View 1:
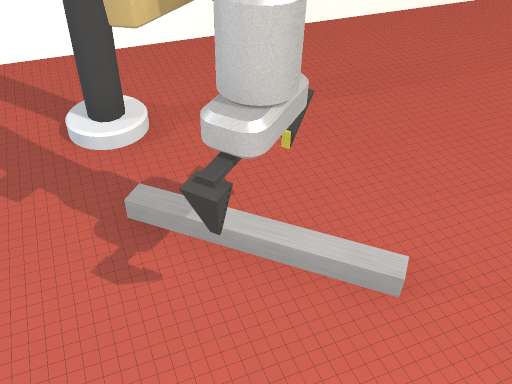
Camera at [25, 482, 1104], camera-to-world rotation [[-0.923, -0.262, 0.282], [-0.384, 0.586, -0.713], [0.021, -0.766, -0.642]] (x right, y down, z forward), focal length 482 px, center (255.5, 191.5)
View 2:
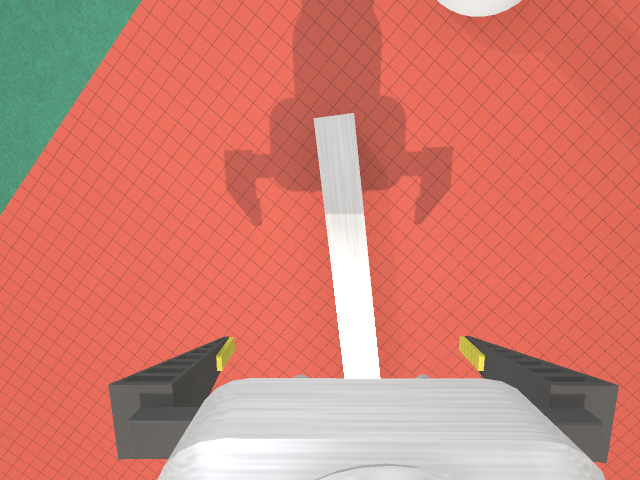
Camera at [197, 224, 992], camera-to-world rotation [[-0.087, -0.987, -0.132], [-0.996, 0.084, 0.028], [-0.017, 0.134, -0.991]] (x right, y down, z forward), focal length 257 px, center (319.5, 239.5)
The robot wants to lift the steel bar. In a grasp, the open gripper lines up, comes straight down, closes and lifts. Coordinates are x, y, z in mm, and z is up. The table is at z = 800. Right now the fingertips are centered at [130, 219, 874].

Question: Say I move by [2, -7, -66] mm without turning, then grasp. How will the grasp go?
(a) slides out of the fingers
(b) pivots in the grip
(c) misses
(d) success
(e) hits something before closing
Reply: d

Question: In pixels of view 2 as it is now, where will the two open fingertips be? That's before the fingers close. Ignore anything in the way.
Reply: [274, 292] and [421, 291]

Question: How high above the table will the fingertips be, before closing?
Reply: 8 mm
